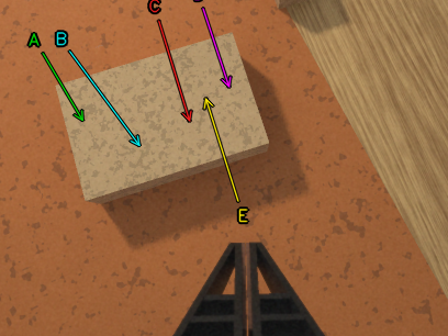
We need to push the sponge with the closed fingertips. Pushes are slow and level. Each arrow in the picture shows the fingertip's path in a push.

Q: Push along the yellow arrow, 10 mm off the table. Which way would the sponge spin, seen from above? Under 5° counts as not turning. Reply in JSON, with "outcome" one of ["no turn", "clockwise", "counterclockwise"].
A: {"outcome": "counterclockwise"}
